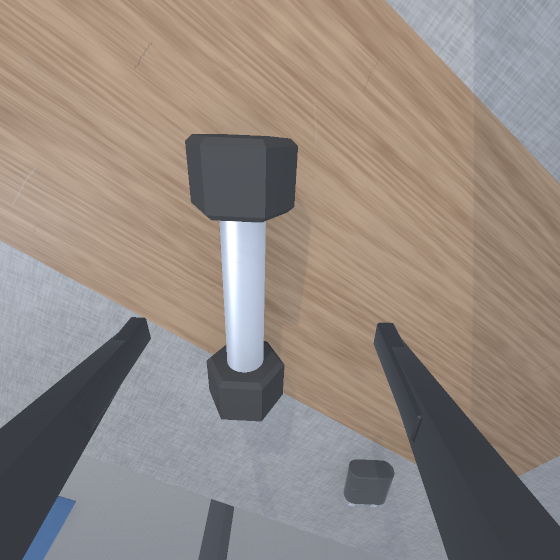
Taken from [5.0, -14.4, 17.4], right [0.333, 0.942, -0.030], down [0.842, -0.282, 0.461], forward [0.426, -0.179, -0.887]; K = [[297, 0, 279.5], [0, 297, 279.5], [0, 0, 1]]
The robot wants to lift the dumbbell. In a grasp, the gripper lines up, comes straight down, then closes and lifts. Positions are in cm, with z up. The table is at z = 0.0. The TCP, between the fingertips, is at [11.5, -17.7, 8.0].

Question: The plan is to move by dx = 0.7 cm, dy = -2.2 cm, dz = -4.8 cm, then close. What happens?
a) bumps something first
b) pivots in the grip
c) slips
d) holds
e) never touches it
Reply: c
